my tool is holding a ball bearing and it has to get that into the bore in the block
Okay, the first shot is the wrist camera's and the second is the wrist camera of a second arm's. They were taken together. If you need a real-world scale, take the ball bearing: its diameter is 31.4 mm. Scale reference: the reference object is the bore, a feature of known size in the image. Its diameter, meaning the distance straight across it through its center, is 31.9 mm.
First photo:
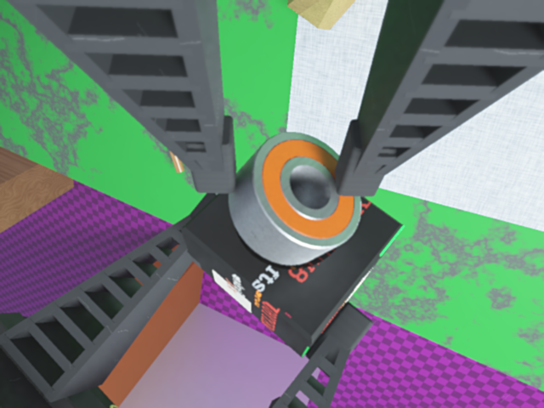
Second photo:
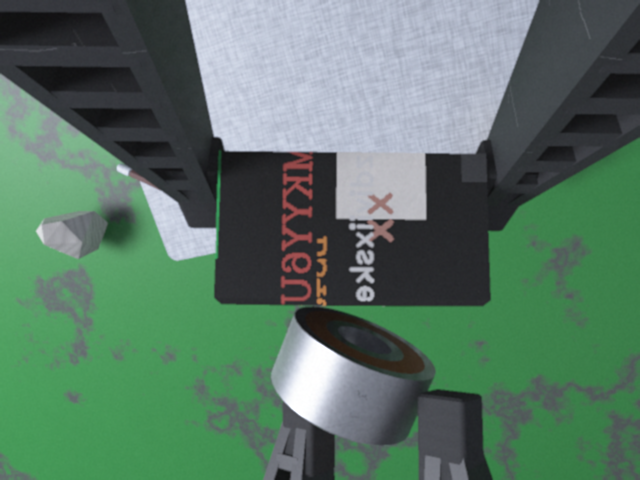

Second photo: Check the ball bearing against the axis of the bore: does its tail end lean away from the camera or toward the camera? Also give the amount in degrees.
away, 15°

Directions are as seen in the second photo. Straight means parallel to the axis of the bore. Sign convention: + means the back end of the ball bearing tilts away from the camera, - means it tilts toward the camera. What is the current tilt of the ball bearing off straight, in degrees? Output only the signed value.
+15

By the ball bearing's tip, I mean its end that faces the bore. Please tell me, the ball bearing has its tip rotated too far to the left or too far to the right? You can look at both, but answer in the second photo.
Too far to the right.

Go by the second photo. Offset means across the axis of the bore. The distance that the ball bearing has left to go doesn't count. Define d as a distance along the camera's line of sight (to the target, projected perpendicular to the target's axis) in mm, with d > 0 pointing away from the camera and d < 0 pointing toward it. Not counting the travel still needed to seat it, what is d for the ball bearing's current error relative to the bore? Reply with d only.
-2.4

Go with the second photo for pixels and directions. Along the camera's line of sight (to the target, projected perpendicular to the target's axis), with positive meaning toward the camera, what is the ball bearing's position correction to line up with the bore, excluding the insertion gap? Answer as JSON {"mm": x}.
{"mm": -2.4}

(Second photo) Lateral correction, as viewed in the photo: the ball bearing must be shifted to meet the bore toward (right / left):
Left

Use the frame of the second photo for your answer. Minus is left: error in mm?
1.5 mm

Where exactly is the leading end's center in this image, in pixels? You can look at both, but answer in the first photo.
x=282, y=208

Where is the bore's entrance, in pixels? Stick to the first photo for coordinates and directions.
x=289, y=216

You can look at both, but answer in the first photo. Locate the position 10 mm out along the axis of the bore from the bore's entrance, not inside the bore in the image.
x=292, y=200

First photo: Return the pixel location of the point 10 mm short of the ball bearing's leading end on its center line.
x=301, y=193

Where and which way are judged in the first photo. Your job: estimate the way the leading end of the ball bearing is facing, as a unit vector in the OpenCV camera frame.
[-0.47, 0.38, 0.80]

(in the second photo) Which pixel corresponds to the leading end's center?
x=364, y=339

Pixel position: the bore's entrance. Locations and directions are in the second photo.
x=357, y=305

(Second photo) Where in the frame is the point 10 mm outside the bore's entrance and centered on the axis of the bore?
x=357, y=353

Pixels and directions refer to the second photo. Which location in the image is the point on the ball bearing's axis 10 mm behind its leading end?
x=347, y=381

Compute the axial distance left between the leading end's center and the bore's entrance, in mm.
7.0 mm

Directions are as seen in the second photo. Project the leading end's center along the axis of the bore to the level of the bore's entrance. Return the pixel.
x=364, y=305

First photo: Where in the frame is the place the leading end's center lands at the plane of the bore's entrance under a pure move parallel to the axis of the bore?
x=280, y=219
